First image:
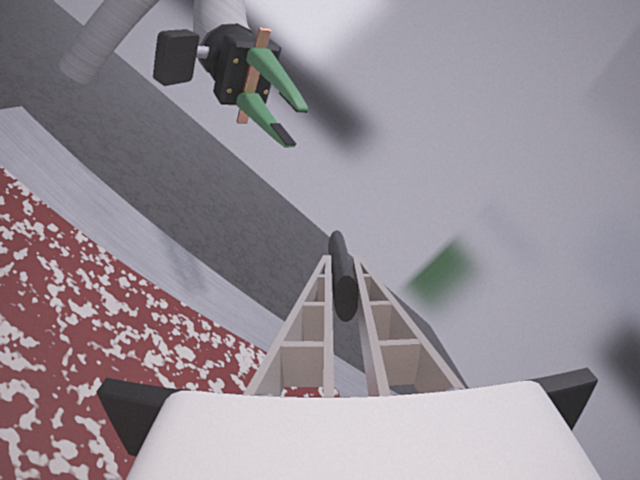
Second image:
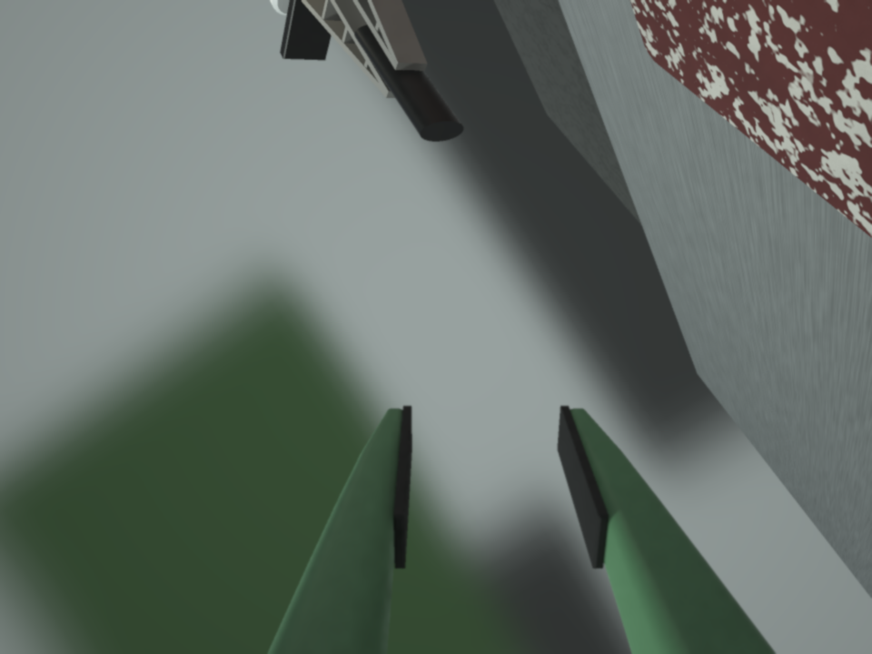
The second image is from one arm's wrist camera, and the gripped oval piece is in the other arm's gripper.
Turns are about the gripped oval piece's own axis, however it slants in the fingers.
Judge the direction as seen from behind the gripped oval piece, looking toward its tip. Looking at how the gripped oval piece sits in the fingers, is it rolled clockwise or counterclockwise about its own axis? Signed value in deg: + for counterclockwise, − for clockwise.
0
